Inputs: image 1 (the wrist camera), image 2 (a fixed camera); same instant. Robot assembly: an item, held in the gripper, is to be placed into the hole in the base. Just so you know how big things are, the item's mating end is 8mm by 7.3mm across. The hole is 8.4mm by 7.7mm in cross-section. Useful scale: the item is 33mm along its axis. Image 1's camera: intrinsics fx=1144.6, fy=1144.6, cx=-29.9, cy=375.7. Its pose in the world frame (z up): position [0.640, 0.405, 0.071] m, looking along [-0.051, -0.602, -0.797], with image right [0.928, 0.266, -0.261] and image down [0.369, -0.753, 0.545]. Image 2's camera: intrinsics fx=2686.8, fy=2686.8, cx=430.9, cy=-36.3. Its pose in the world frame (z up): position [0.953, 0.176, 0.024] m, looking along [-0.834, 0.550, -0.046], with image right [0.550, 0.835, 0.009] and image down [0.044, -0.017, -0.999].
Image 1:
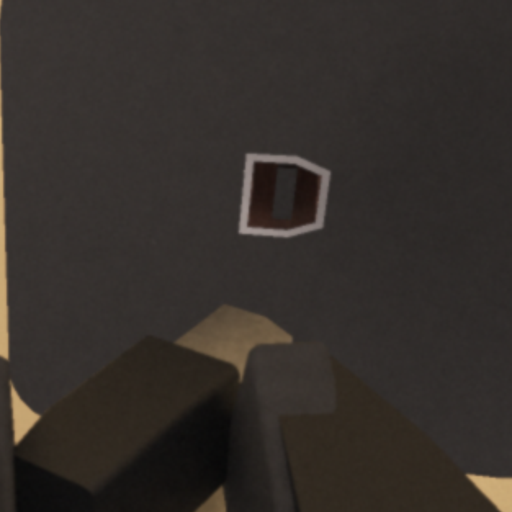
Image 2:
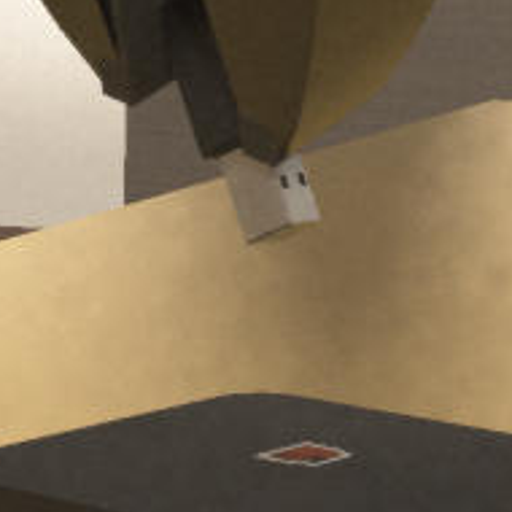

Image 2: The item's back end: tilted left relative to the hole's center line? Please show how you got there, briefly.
Tip at [286, 232]
10 mm back along its center line: [262, 159]
If it were straight, that would be at [287, 154]
The difference has a component of 24.9 px left
At about 7.86 px/mm, that's 24.9 / 7.86 = 3.2 mm
Its back end leans asin(3.2 / 10) = 19° that way, so its tip points right
Answer: yes
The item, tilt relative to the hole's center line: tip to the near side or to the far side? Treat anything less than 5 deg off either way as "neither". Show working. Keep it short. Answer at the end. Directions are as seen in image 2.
If it were straight, the item would be seen about 82° from end-on
It's seen about 99° from end-on
Its back end leans 99 - 82 = 17° to the far side, so its tip points to the near side
Answer: near side
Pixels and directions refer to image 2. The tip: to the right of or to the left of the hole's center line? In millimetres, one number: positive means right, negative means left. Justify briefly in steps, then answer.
Tip at [286, 232], hole at [307, 455]
Gap along the axis ≈ 28.9 mm
Pushed straight in, it lands at [285, 457]
Its miss has a component of 21.9 px left
Scale that way ≈ 7.83 px/mm
Offset = 21.9 / 7.83 = 2.8 mm
Answer: -2.8
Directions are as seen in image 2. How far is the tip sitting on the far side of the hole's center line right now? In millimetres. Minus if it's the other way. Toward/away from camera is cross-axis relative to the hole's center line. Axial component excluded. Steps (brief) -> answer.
Image 2: tip at [286, 232], hole at [307, 455]
Image 1: tip at [256, 349], hole at [284, 196]
Let g be the gap along the axis, d the offset away from image 2's camera, and s the offset to the right in image 2
s ≈ -2.8 mm
In image 2 it looks 27.8 mm out along the axis: 0.97 g + 0.22 d = 27.8
In image 1 it looks 14.7 mm out along the axis: 0.42 g - 0.7 d - 0.58 s = 14.7
Solving: g = 29.0 mm, d = -1.3 mm
Answer: -1.3
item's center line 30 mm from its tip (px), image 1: [71, 505]
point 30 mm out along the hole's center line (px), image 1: [270, 330]
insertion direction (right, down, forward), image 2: [-0.01, 1.00, 0.05]
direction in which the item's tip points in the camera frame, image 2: [0.32, 0.92, -0.23]
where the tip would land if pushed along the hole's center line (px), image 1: [271, 219]
